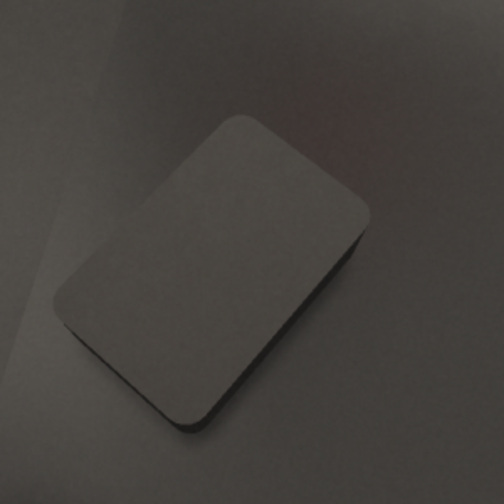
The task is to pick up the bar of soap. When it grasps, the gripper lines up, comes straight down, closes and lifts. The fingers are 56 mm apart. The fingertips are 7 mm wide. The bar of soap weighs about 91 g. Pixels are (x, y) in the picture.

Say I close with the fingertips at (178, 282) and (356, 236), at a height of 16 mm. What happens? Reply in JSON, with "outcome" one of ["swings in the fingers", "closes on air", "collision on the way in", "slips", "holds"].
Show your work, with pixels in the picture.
Way in: a finger hits the bar of soap at (172, 262).
Answer: {"outcome": "collision on the way in"}
